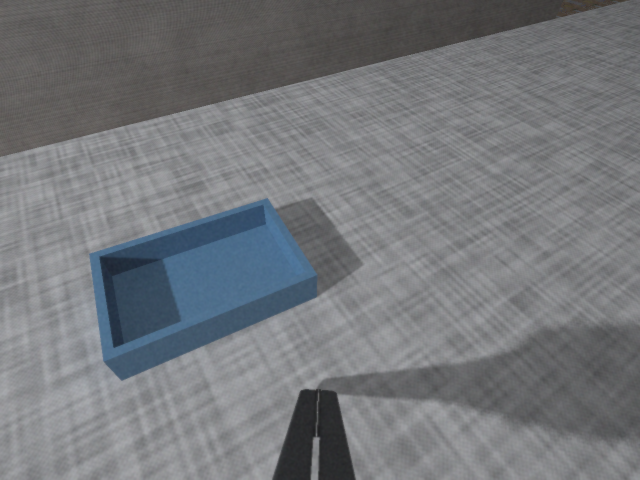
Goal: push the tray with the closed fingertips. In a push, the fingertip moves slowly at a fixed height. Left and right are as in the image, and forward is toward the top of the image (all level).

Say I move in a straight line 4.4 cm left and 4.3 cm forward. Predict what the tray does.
It slides along with almost no turn.

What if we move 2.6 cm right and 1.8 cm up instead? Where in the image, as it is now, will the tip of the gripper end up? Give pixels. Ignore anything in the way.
(393, 375)
